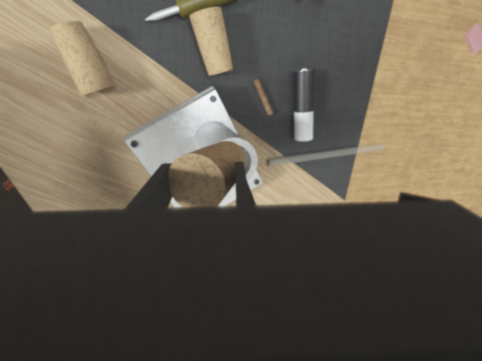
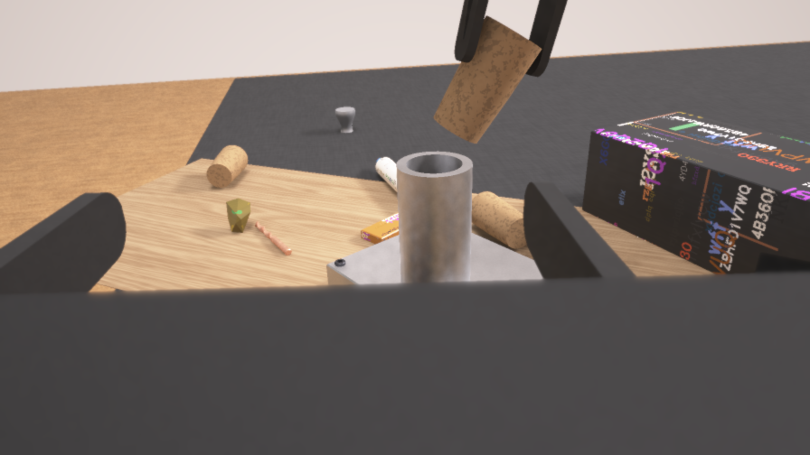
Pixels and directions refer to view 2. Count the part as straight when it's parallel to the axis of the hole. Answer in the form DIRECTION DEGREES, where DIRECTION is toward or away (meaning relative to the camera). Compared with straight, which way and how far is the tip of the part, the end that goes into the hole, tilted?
toward 5.7
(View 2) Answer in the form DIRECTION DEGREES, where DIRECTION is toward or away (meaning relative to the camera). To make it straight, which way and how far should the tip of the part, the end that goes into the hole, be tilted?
away 5.7
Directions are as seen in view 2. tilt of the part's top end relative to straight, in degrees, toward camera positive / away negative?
-5.7°
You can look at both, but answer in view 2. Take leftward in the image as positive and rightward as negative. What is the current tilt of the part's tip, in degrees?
30.9°
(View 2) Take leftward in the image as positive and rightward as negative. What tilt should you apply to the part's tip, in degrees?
-30.9°
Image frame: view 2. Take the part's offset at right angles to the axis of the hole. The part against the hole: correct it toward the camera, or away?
away
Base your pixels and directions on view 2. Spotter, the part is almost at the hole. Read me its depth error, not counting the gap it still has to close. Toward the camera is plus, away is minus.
+5.8 mm
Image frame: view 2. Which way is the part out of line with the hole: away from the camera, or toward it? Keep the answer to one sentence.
It is out of line toward the camera.
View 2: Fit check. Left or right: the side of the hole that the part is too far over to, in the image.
Right
